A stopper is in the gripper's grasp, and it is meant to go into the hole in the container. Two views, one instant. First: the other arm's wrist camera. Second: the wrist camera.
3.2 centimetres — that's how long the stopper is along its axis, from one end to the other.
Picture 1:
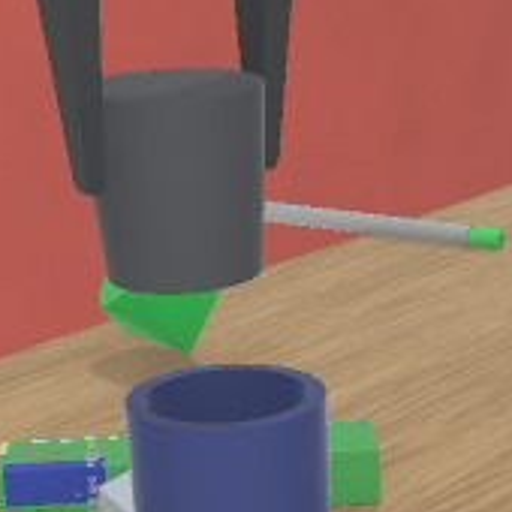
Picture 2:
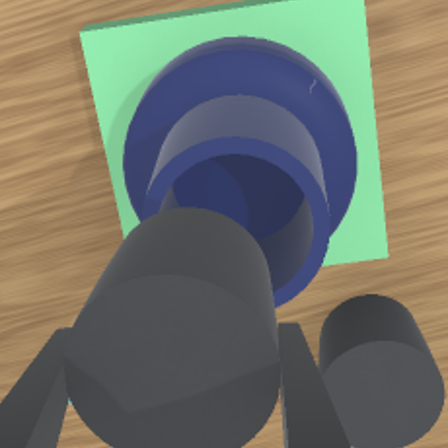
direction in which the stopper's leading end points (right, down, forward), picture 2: [0.03, -0.47, 0.88]
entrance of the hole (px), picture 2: (235, 230)
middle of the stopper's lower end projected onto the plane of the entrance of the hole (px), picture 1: (194, 404)
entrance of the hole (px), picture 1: (226, 395)
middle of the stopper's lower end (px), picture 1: (185, 271)
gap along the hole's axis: 24.2 mm
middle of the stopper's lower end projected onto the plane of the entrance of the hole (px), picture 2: (199, 232)
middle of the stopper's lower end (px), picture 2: (191, 282)
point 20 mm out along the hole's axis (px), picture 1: (219, 287)

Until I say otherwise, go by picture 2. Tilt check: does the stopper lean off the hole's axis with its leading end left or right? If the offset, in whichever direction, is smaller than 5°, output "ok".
ok

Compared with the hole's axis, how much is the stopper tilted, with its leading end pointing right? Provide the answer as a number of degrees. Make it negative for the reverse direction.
1

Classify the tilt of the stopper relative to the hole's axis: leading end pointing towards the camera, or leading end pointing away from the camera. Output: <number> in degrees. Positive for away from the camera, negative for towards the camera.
-1
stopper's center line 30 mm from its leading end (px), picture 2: (173, 367)
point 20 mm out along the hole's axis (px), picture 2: (232, 270)
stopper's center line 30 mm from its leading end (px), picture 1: (171, 97)

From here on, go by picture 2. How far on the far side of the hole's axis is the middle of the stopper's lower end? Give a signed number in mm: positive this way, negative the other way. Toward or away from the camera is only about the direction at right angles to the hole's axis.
1.3

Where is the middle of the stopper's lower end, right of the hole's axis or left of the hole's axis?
left

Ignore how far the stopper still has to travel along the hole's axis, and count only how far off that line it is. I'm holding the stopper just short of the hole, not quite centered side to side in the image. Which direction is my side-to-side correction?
Rightward.
